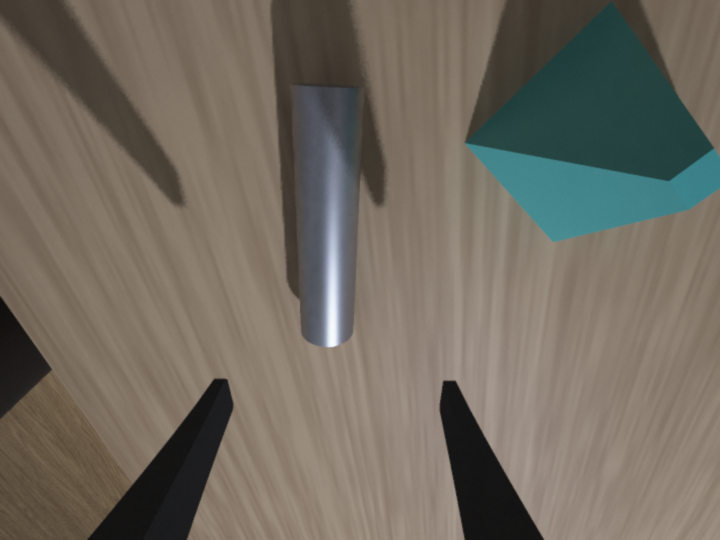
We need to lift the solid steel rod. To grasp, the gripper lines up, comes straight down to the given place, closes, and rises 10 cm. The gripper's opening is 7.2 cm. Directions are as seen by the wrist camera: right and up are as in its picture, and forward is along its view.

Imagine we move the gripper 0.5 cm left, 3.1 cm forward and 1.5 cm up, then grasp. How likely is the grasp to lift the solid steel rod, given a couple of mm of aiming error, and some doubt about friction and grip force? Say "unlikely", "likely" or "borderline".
borderline

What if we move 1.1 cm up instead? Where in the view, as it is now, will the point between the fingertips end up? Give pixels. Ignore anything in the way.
(335, 360)

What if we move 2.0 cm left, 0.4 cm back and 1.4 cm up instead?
(273, 355)

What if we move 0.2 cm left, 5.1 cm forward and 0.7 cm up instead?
(337, 342)

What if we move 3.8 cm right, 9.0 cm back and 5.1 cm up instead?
(671, 175)
